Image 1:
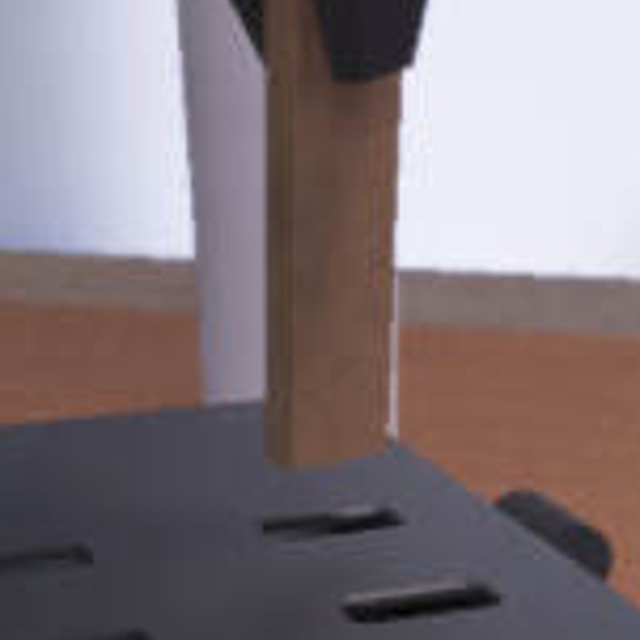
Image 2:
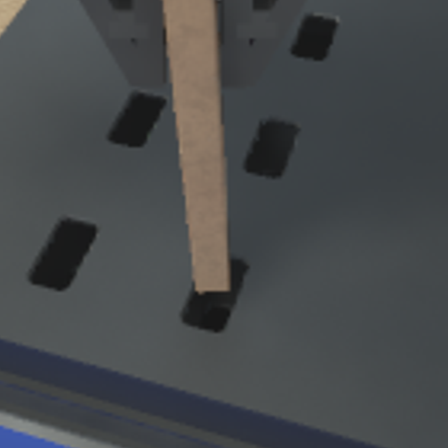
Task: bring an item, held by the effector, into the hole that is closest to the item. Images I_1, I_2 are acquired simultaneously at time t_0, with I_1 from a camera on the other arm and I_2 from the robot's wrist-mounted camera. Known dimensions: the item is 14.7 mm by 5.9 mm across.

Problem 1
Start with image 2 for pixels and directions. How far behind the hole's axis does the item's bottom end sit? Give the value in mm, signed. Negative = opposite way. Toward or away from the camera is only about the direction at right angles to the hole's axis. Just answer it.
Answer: +0.9
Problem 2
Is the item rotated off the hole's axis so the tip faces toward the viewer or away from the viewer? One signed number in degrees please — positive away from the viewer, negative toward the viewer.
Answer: +2
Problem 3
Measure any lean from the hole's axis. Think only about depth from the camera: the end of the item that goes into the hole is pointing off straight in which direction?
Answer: Away from the camera
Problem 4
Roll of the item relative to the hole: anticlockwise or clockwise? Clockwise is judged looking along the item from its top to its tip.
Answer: anticlockwise
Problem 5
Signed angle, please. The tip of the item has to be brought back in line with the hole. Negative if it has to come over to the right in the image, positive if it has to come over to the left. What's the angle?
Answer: 3°
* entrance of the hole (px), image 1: (330, 523)
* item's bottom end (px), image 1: (326, 454)
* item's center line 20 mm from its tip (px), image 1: (330, 277)
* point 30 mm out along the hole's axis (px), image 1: (324, 262)
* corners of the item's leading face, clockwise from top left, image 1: (261, 458), (359, 439), (390, 451), (290, 471)
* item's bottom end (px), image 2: (212, 256)
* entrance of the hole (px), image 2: (215, 289)
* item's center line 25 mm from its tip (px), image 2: (204, 154)
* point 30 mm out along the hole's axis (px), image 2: (215, 171)
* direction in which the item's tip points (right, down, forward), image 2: [0.07, 0.59, 0.81]
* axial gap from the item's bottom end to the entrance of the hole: 8.6 mm
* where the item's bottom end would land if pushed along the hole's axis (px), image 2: (212, 286)
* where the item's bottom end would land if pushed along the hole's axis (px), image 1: (328, 526)
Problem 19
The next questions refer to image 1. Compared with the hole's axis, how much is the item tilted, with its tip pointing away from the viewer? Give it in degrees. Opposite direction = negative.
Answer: +1
